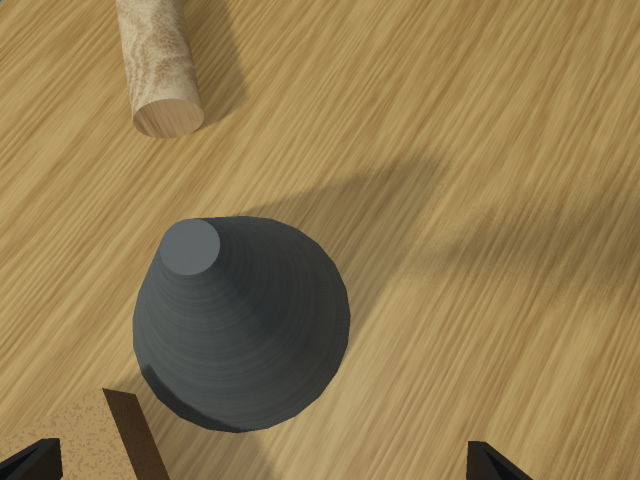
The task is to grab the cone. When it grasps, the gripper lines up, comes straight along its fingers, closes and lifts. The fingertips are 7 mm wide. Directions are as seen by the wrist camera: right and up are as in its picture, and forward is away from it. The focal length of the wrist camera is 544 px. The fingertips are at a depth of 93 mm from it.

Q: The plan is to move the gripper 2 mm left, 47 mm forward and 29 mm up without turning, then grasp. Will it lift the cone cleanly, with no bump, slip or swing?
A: Yes.

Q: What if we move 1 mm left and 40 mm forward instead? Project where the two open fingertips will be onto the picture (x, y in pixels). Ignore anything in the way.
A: (135, 391) and (419, 393)

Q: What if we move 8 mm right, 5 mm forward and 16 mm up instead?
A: (121, 354) and (505, 356)

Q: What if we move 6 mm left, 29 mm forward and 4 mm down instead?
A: (94, 424) and (402, 426)

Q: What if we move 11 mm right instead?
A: (127, 457) and (533, 459)

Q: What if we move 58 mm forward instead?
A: (161, 373) and (410, 374)
